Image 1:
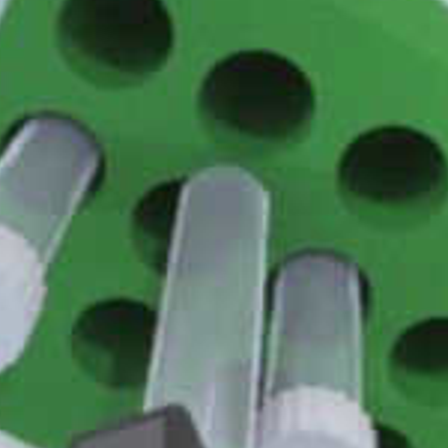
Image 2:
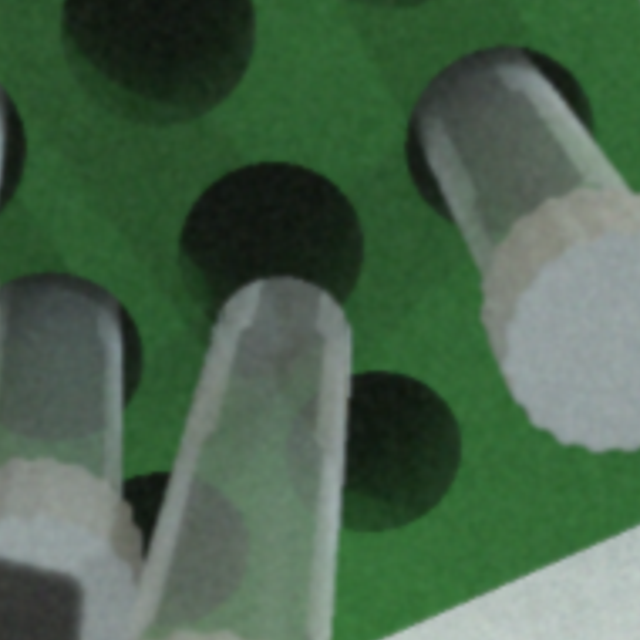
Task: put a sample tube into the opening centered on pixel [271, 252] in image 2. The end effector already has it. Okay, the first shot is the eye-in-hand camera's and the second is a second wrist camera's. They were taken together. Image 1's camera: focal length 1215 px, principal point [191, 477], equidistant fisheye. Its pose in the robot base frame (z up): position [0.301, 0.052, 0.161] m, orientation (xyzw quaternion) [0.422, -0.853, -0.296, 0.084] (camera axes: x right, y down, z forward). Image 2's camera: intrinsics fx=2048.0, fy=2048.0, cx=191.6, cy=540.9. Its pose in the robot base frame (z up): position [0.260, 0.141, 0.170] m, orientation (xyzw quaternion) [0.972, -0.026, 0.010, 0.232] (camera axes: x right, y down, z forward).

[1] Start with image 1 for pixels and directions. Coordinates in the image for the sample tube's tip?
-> [224, 199]
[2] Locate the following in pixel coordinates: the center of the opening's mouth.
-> [185, 230]
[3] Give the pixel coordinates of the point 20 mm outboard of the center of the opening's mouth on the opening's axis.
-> [162, 314]
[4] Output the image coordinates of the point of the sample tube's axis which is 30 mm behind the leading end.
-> [204, 372]
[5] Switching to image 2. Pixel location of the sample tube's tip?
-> [282, 340]
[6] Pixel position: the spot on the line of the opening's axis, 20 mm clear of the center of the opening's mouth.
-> [294, 364]
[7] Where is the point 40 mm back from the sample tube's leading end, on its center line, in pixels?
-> [238, 582]
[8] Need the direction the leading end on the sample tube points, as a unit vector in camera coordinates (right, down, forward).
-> [0.09, -0.39, 0.92]
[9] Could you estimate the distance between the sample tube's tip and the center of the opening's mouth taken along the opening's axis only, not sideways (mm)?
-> 0.7 mm
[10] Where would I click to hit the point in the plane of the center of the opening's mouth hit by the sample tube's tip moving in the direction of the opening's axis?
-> [281, 336]
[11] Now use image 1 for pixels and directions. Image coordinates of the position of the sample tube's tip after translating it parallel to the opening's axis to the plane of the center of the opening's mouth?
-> [225, 196]
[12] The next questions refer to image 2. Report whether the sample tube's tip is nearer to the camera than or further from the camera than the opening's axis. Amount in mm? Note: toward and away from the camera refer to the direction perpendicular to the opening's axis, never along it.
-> Further, 6.0 mm
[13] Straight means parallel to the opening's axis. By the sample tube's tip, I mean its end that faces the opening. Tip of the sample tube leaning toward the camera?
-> No
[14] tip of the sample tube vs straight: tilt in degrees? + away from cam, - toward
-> +5°
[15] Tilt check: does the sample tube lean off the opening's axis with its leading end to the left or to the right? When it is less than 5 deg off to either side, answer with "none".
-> Right
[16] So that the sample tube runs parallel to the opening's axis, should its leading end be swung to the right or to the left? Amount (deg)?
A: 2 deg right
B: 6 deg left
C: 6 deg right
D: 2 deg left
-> B
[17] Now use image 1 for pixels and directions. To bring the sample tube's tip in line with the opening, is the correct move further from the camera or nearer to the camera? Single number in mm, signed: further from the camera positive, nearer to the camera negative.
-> +5.1
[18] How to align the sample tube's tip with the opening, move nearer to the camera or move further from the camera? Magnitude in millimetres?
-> Further, 5.1 mm
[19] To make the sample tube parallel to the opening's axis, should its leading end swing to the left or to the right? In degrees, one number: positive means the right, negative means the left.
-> +3
